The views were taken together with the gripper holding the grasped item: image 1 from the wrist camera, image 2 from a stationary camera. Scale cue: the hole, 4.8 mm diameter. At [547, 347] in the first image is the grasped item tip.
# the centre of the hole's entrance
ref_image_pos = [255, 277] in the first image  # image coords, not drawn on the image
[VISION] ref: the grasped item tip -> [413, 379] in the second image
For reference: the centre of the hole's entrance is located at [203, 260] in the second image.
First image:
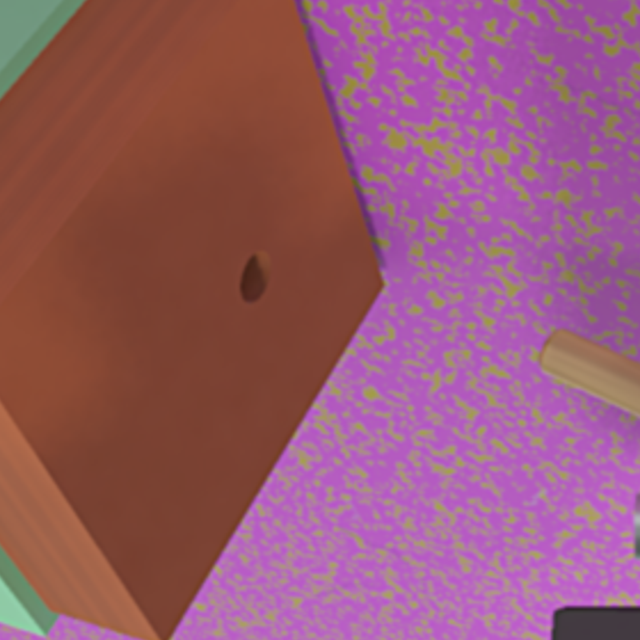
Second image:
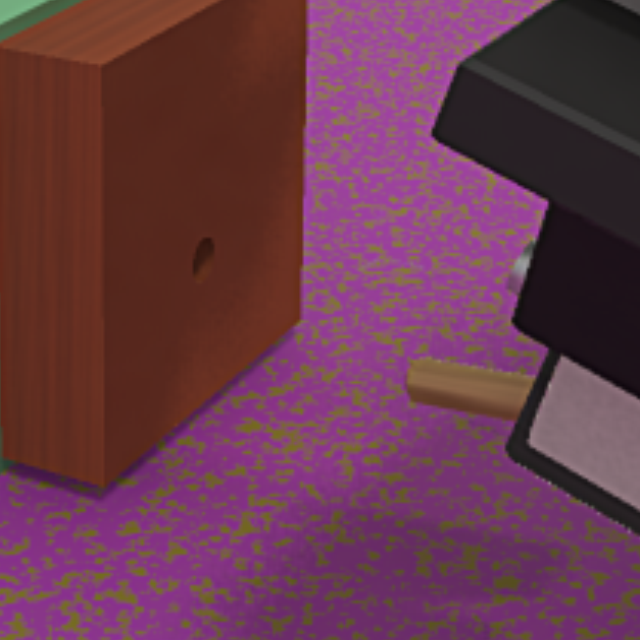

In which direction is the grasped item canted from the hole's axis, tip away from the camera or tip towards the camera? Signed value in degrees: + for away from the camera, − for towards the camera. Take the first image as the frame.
-2
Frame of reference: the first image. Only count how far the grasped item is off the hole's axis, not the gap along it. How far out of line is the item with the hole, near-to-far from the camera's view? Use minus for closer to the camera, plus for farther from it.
+7.4 mm
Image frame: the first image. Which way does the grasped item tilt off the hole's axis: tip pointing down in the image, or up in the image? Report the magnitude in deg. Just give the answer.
Up, 9 degrees
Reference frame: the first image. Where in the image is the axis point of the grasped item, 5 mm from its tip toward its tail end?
[596, 369]
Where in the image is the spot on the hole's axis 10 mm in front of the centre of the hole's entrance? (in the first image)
[357, 304]
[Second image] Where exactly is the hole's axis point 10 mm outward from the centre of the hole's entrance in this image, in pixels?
[293, 280]
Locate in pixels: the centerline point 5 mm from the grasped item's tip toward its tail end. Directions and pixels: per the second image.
[461, 387]
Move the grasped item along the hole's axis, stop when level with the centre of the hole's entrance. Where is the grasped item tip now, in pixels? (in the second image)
[176, 321]
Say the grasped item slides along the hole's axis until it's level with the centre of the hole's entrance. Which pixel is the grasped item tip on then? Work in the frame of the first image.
[296, 280]
